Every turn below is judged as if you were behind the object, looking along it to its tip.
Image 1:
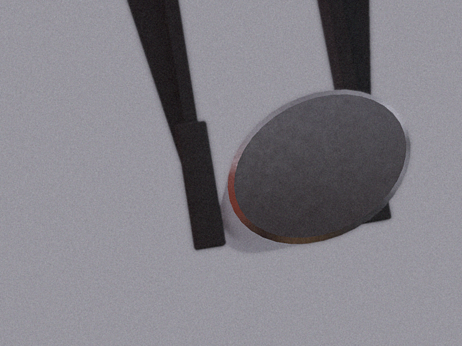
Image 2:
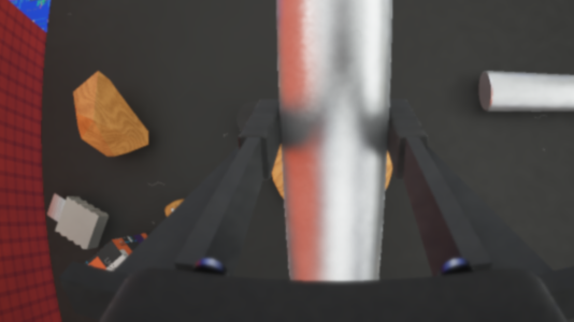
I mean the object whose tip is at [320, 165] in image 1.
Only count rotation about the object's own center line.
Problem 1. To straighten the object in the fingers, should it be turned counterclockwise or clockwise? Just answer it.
Counterclockwise
